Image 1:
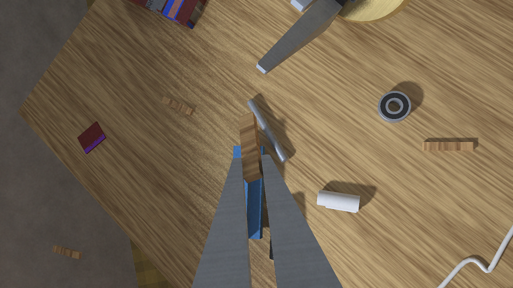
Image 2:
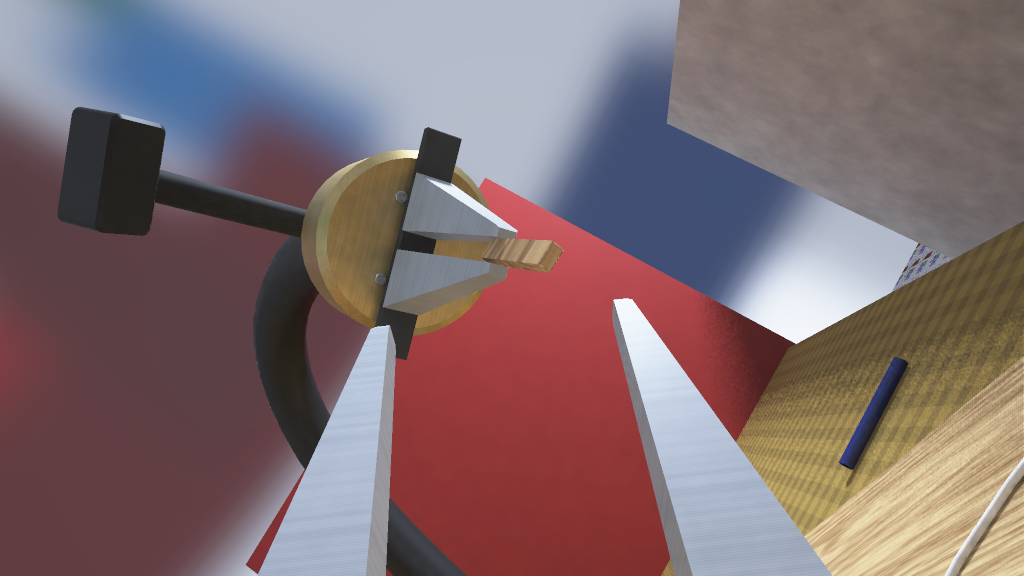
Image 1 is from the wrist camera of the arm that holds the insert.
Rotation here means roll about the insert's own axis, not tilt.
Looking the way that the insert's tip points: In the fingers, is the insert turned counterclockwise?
yes
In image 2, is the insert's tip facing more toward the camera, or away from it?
toward
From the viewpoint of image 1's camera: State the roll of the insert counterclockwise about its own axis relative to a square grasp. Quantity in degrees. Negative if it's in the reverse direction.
19.6
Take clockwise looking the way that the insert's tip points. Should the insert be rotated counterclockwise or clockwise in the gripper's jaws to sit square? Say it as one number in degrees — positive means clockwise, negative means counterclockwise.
19.6
